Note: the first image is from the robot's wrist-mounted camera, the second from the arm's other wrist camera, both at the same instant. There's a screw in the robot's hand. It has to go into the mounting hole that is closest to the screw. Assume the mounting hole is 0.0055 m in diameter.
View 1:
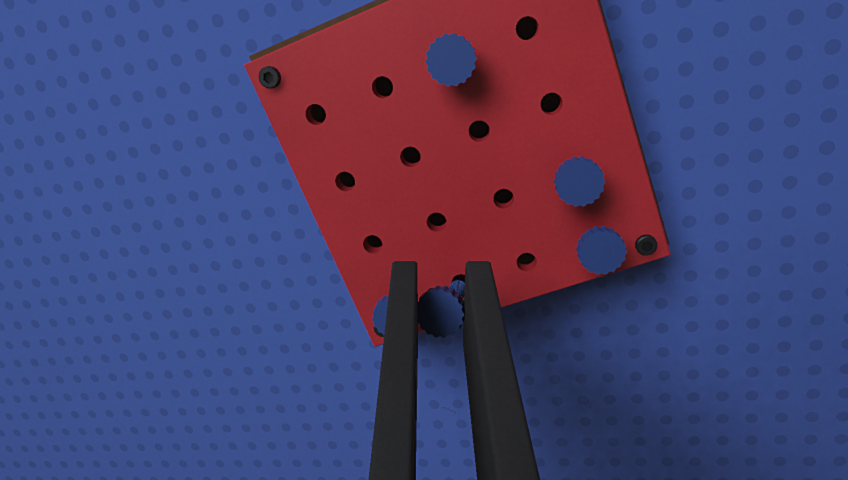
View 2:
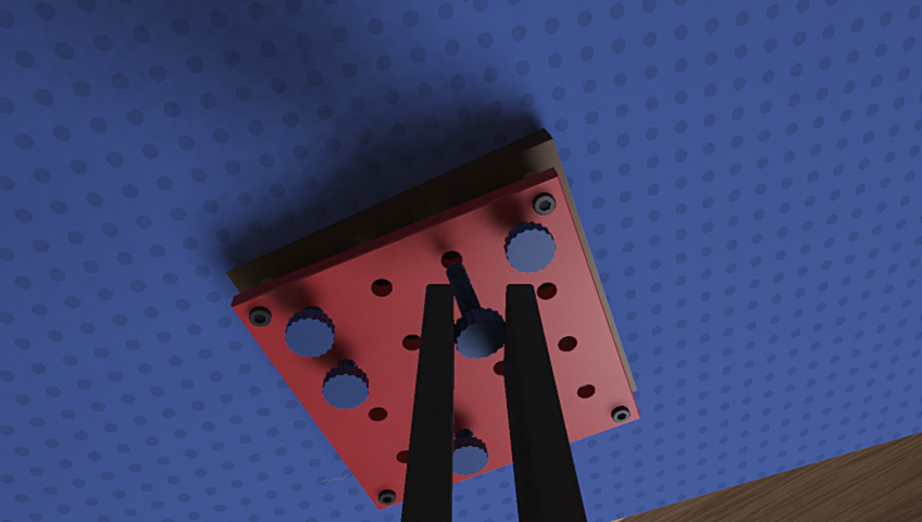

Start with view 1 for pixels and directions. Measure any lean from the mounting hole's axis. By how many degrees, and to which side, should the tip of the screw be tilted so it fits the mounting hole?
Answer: 10° to the left
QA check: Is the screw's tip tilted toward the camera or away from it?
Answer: The tip is tilted 8° away from the camera.
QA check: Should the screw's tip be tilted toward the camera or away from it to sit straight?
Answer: The tip should be tilted 8° toward the camera.
